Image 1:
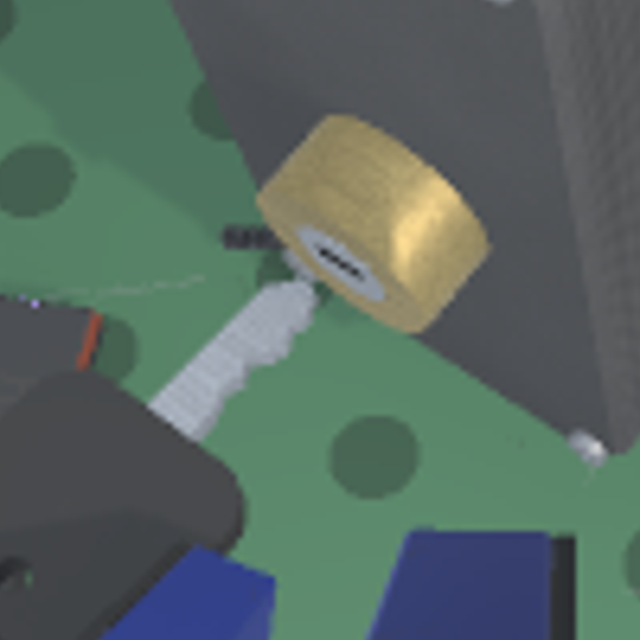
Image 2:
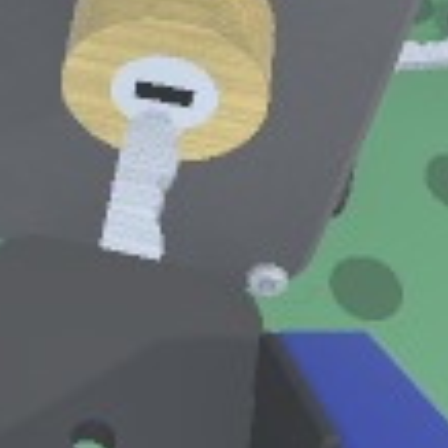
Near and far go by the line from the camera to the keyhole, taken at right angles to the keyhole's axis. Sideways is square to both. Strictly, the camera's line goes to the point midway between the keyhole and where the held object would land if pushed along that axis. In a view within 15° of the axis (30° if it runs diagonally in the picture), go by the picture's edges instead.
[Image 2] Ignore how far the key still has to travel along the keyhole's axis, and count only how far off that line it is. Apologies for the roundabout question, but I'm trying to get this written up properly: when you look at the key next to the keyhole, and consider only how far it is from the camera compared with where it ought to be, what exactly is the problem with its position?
It's too close to the camera
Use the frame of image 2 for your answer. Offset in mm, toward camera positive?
1.2 mm
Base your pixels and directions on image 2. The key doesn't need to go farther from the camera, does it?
Yes, it does.
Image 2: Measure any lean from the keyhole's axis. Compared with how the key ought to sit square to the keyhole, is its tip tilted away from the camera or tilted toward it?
Away from the camera
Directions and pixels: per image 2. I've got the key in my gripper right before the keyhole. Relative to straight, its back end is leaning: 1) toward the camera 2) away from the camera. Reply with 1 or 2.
1
